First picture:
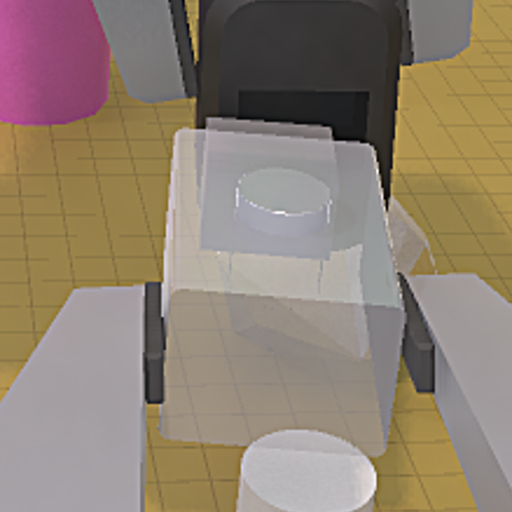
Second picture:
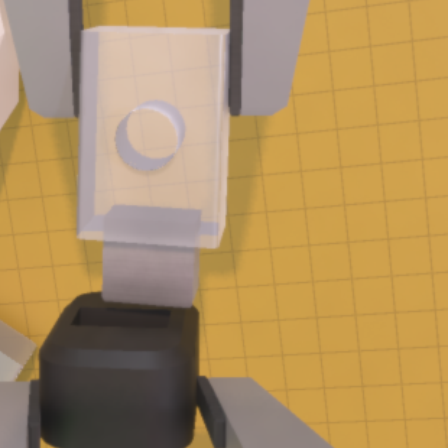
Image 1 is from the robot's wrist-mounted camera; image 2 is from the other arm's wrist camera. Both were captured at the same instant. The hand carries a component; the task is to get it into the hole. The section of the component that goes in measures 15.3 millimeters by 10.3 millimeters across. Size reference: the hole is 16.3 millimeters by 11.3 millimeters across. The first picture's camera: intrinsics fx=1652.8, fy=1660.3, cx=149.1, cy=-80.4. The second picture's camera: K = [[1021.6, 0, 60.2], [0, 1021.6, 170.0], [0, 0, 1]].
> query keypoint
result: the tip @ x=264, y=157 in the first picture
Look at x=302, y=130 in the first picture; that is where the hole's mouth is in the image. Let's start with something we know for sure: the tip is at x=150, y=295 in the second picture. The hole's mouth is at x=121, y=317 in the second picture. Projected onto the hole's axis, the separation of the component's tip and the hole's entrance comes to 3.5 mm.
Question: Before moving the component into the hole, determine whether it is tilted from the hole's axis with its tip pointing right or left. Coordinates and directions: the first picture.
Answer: right
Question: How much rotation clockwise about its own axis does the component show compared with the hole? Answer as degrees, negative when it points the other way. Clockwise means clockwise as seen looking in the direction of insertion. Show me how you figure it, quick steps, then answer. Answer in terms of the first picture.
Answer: Across its tip, its midline runs from x=206, y=152 to x=322, y=162
Matched to the hole, that would run from x=206, y=155 to x=323, y=158
So it's rolled about 3° clockwise
Answer: +3
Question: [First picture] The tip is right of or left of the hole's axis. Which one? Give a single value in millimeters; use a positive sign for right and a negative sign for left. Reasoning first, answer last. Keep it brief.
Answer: Tip at x=264, y=157, hole at x=302, y=130
Gap along the axis ≈ 3.5 mm
Pushed straight in, it lands at x=262, y=143
Its miss has a component of 40.6 px left
Scale that way ≈ 7.91 px/mm
Offset = 40.6 / 7.91 = 5.1 mm
Answer: -5.1
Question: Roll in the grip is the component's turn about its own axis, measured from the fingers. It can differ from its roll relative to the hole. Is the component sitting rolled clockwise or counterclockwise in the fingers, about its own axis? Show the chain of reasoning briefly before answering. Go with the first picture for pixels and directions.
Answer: Across its tip, its midline runs from x=206, y=152 to x=322, y=162
Square in the fingers, that would run from x=206, y=158 to x=323, y=156
So it's rolled about 7° clockwise
Answer: clockwise
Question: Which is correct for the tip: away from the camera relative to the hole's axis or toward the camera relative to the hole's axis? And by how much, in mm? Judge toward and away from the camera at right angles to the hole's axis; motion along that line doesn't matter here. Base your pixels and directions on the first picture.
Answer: away, 0.9 mm
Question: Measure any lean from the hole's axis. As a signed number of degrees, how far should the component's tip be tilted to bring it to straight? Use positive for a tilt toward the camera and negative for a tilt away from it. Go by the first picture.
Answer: +3°
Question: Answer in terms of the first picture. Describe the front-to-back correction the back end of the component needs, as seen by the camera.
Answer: Leaning away from the camera
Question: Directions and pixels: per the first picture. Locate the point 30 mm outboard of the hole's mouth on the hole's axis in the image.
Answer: x=326, y=267
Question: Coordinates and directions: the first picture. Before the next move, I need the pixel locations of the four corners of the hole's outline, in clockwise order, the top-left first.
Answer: x=239, y=90, x=369, y=91, x=363, y=170, x=235, y=169
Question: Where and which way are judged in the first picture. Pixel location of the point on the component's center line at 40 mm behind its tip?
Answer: x=277, y=341
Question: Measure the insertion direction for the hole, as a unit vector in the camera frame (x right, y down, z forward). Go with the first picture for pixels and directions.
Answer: [-0.01, -0.38, 0.93]
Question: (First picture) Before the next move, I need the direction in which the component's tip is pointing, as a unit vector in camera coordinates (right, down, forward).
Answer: [0.03, -0.33, 0.94]
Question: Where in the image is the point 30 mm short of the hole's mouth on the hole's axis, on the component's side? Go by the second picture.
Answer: x=120, y=144
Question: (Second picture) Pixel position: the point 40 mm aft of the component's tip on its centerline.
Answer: x=157, y=64
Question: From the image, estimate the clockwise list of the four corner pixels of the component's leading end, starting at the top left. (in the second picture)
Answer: x=114, y=284, x=195, y=290, x=190, y=308, x=104, y=300
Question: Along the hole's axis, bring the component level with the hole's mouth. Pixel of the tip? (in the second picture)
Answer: x=151, y=315
